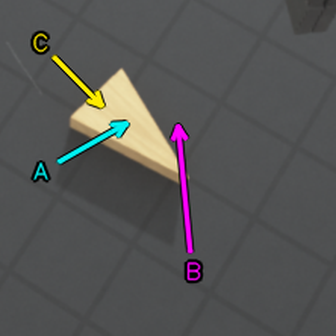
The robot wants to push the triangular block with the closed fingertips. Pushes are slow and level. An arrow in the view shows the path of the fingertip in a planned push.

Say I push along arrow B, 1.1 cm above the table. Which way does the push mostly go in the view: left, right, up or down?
up

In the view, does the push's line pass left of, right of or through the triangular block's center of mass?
Right of it

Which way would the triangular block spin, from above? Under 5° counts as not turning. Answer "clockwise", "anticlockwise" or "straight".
anticlockwise
